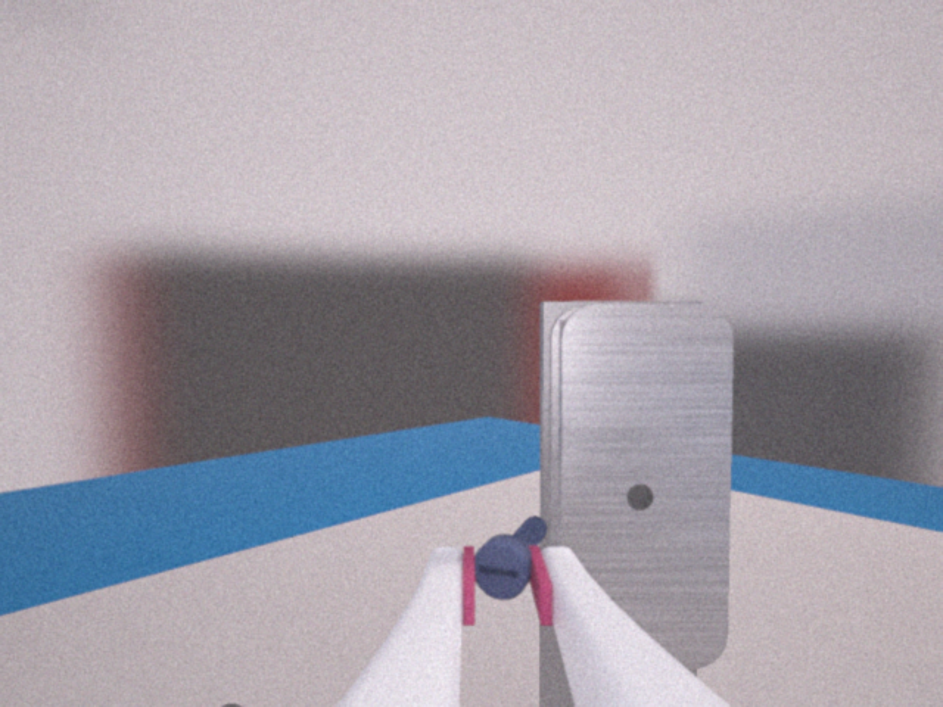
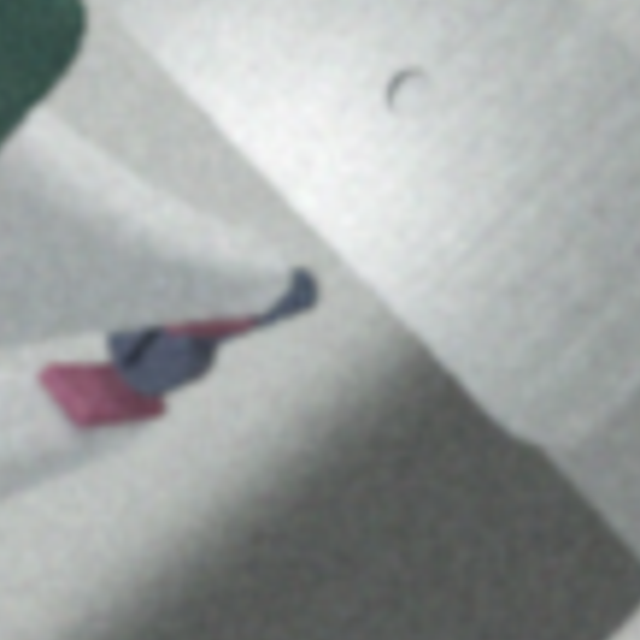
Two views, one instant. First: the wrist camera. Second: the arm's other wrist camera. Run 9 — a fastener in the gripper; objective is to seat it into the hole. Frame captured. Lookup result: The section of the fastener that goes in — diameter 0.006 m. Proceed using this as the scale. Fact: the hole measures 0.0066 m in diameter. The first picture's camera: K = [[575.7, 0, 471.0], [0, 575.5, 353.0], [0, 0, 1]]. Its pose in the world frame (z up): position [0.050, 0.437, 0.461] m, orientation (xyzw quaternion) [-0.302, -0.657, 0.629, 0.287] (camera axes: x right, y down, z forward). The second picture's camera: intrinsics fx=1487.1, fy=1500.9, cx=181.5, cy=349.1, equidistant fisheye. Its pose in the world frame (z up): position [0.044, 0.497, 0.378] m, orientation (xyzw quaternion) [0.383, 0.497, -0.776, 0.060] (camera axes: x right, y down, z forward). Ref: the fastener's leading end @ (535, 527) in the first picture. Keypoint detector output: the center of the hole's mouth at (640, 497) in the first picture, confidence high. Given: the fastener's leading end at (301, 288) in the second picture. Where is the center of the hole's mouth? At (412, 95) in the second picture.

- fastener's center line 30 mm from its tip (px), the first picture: (501, 569)
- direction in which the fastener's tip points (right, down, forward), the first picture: [0.33, 0.01, 0.94]
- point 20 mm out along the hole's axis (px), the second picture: (375, 70)
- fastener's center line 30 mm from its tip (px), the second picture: (151, 342)
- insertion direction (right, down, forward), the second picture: [0.34, -0.03, 0.94]
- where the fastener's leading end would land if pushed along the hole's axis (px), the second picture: (303, 289)
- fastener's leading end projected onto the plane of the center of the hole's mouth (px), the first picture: (535, 525)
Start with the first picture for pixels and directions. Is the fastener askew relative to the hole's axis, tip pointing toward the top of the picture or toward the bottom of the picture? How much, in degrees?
down, 3.2°
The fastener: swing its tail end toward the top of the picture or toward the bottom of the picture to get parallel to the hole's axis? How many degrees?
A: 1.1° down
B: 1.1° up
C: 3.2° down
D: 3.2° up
C
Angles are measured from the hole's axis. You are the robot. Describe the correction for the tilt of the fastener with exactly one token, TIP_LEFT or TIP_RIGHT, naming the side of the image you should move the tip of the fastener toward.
TIP_LEFT
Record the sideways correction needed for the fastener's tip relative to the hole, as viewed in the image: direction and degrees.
Left, 19.3°
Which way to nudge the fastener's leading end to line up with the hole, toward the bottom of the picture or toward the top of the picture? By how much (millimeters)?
up, 7 mm
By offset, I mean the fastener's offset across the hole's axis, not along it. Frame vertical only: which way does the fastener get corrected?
Toward the top
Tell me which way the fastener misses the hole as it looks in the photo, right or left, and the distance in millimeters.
Left, 26 millimeters
